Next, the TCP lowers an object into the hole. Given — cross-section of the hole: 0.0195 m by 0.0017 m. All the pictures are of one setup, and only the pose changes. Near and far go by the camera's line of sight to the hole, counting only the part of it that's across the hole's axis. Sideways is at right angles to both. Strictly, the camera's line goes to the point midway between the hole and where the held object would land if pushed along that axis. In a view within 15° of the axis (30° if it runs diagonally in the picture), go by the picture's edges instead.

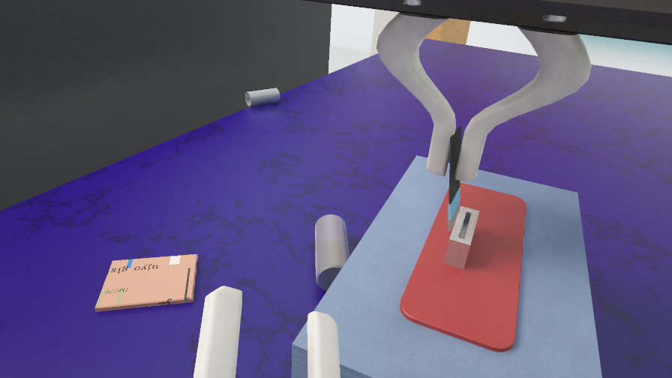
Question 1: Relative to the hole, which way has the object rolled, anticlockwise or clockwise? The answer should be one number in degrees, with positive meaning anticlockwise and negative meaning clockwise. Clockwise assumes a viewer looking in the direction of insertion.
-1
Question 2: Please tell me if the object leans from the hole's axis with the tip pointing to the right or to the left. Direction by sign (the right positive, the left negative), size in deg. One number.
+11
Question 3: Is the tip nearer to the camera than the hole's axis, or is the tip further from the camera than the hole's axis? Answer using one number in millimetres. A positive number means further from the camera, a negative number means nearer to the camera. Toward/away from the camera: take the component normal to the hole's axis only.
-6

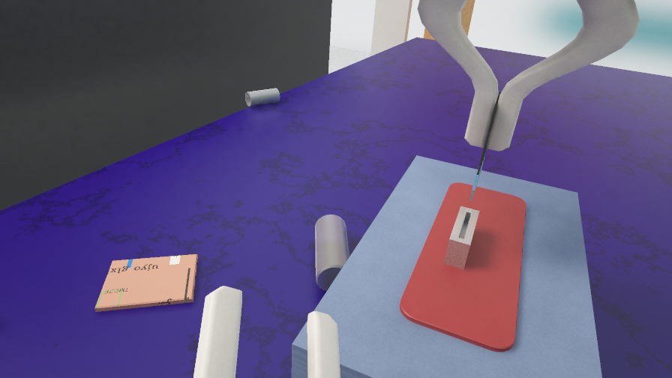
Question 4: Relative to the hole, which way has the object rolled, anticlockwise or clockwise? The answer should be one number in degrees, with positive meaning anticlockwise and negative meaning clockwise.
0
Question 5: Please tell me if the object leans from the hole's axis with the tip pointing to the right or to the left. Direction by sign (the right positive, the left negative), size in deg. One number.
0
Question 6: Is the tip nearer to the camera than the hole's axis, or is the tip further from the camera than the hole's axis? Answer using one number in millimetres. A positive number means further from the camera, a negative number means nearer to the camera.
0

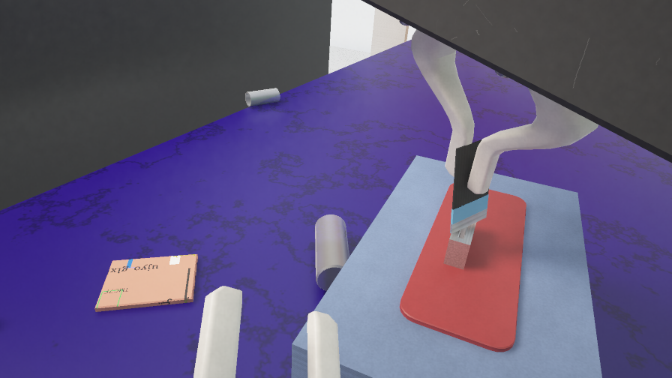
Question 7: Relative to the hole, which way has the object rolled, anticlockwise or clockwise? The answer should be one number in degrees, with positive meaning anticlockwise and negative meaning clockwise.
-33
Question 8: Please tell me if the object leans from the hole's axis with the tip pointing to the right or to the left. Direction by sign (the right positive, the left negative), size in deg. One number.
+8
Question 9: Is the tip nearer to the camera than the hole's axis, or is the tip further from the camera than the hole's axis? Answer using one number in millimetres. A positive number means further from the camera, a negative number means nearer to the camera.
-1

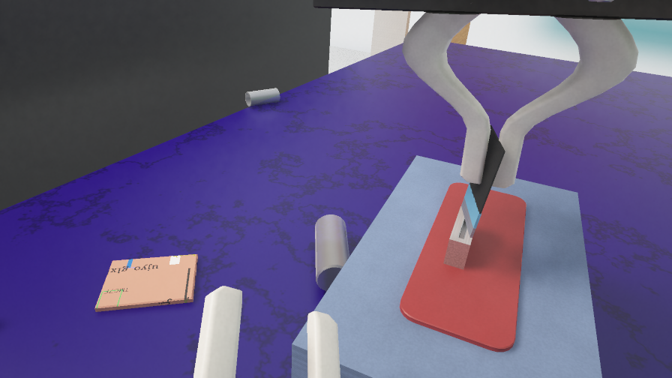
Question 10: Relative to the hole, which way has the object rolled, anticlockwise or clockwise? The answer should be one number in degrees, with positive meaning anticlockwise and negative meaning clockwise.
+19
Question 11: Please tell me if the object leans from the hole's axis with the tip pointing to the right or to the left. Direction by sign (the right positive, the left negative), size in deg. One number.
-4
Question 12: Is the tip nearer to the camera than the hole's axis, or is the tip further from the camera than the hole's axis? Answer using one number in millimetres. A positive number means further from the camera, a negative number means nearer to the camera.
-9

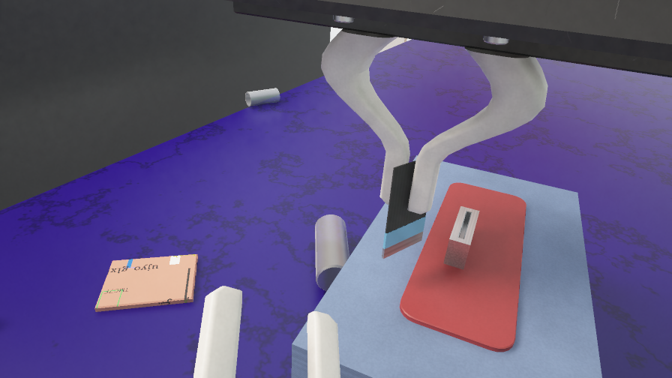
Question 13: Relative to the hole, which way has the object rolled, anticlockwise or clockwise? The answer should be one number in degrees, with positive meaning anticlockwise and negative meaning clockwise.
-28
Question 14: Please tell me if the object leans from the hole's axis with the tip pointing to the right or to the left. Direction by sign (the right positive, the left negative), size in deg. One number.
+1
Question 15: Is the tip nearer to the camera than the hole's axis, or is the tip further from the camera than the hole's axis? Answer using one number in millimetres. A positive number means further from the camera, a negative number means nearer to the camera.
-25

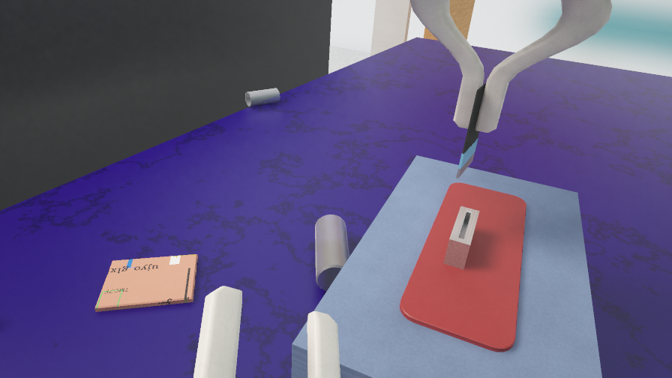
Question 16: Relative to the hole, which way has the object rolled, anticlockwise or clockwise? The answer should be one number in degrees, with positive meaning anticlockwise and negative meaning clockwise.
-8
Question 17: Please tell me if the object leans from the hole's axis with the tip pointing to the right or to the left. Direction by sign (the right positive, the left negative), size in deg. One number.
0
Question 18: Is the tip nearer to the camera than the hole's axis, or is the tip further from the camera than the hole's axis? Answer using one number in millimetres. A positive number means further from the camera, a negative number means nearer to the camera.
+11

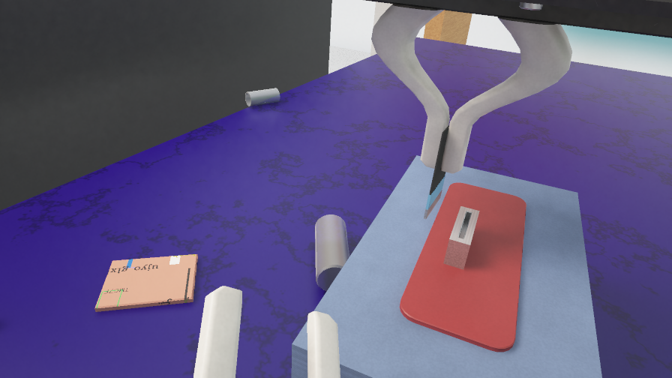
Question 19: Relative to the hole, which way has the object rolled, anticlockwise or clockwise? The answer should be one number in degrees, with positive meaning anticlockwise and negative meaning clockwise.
-5
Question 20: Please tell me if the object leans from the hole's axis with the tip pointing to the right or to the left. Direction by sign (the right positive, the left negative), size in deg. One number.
0

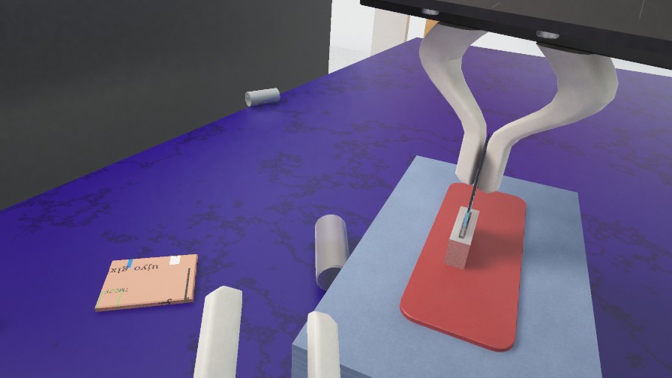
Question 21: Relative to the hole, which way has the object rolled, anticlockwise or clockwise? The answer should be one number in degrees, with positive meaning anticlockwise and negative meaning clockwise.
0
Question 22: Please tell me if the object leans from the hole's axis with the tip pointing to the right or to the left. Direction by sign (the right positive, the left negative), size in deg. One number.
0
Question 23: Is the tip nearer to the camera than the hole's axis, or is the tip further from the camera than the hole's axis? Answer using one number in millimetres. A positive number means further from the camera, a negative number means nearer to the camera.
0
